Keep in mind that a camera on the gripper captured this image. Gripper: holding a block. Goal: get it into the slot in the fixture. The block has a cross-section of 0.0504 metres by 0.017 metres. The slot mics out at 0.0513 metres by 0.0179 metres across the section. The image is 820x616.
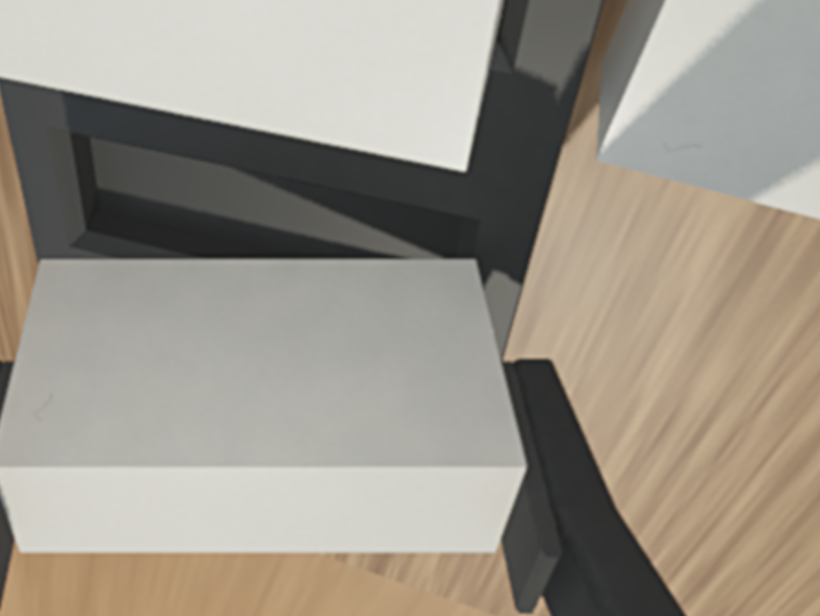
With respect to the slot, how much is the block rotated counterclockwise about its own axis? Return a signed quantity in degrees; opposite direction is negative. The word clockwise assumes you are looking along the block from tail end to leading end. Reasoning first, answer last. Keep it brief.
Across its leading end, its midline runs from (51, 306) to (464, 306)
Matched to the slot, that would run from (51, 306) to (464, 306)
So it's rolled about 0°
So: 0

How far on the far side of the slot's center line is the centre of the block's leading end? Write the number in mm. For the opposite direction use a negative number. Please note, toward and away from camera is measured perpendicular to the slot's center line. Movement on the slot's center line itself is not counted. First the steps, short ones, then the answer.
Leading end at (257, 306), slot at (250, 234)
Gap along the axis ≈ 9.1 mm
Pushed straight in, it lands at (279, 255)
Its miss has a component of 6.9 px away from the camera
Scale that way ≈ 5.21 px/mm
Offset = 6.9 / 5.21 = 1.3 mm
So: 1.3

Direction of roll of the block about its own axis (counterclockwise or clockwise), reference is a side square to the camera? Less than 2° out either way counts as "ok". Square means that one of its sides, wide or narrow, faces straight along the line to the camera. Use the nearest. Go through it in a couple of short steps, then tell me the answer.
Across its leading end, its midline runs from (51, 306) to (464, 306)
Square to the camera, that would run from (51, 306) to (464, 306)
So it's rolled about 0°
So: ok

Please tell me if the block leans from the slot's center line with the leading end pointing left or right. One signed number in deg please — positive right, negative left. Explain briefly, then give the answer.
Leading end at (257, 306)
20 mm back along its center line: (257, 455)
If it were straight, that would be at (199, 444)
The difference has a component of 57.6 px right
At about 9.51 px/mm, that's 57.6 / 9.51 = 6.1 mm
Its tail end leans asin(6.1 / 20) = 18° that way, so its leading end points left
So: -18
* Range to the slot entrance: 11.6 cm
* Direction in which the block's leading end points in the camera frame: [0.00, -0.65, 0.76]
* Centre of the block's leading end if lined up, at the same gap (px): (227, 284)
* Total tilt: 18°
